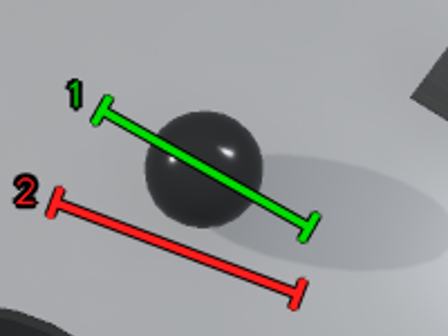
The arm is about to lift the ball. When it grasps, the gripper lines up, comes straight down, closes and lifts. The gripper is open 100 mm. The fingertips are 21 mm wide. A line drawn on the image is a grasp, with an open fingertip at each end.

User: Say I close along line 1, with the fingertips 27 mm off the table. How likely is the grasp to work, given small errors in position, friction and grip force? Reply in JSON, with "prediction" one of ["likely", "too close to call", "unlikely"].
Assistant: {"prediction": "likely"}
